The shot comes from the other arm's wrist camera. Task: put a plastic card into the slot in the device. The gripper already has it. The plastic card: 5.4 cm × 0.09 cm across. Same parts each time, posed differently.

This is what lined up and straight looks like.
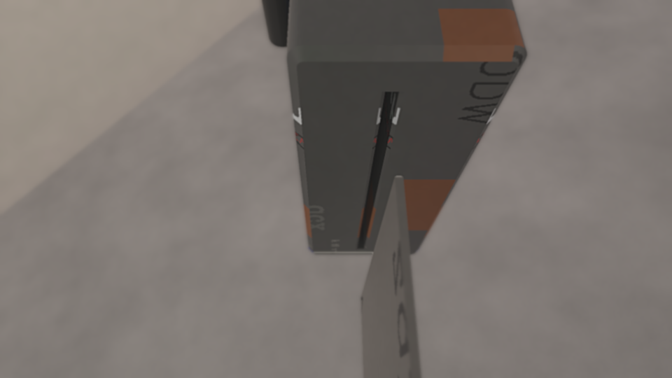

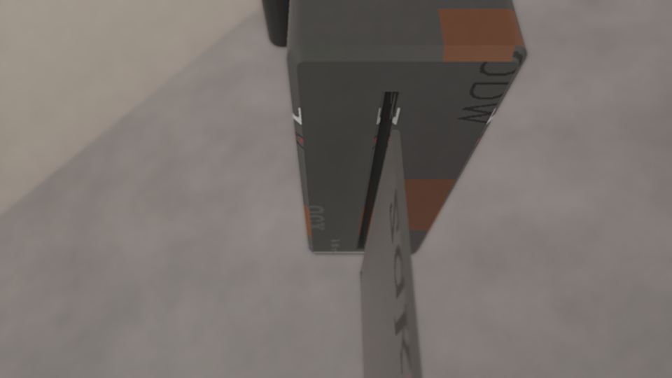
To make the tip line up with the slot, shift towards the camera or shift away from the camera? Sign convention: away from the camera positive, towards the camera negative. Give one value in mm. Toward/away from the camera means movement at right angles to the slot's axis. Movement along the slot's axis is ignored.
0.3

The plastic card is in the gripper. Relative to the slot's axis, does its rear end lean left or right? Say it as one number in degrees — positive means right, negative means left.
0.0

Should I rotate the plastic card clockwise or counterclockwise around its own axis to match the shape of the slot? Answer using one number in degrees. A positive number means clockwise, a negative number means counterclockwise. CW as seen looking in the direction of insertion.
0.0

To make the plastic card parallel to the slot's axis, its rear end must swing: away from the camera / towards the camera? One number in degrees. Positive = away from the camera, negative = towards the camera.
0.2

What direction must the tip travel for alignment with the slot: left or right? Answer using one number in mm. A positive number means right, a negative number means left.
0.0

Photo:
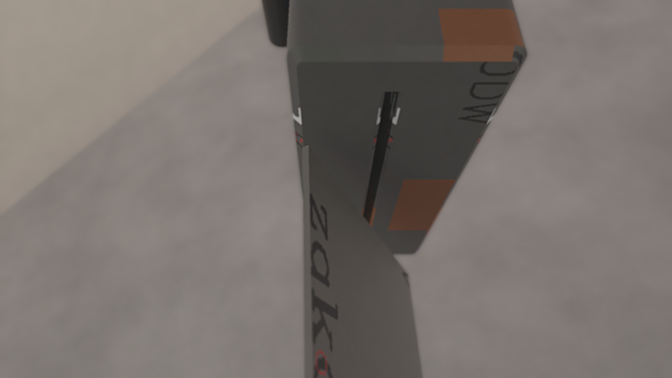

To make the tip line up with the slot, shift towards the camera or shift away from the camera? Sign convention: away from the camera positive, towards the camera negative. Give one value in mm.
-5.1

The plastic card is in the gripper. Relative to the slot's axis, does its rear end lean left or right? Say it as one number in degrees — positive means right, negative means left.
2.6

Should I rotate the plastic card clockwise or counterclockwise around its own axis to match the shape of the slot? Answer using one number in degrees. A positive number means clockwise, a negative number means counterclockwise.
22.8

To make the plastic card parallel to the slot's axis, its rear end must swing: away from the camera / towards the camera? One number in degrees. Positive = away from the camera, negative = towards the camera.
3.7

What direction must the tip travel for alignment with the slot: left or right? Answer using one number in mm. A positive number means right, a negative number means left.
0.5

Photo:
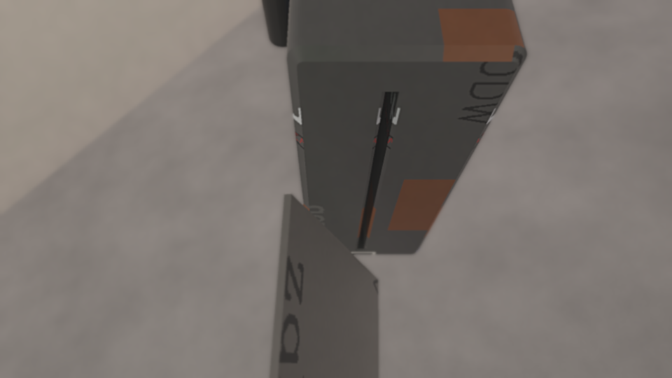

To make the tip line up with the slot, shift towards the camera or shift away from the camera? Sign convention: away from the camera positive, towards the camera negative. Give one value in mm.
-1.3

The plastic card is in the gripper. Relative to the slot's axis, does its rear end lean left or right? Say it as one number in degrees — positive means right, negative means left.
-2.7

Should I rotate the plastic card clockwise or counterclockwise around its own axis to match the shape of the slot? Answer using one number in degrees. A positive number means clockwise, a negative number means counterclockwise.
16.4

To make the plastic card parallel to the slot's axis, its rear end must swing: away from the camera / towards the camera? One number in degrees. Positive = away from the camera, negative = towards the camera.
-5.6

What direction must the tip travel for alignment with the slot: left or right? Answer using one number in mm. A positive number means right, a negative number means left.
4.4

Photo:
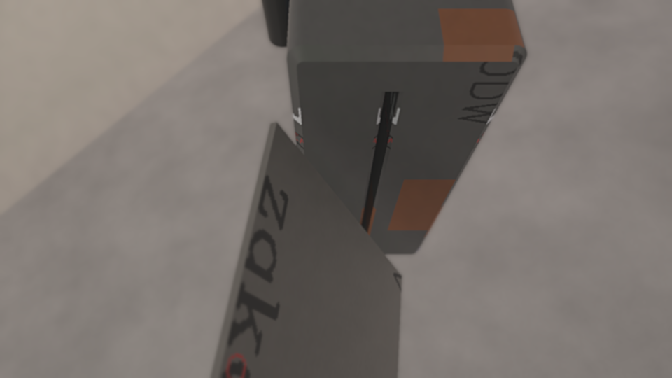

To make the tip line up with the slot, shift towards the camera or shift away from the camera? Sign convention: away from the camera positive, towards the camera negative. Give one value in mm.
2.0

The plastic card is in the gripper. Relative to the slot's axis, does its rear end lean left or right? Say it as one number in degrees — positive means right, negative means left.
-7.0

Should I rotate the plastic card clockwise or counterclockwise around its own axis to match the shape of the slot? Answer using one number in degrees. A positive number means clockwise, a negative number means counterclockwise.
24.0

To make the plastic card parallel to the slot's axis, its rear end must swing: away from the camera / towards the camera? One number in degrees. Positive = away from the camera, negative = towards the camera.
2.1

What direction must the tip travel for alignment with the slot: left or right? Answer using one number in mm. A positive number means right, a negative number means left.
2.8
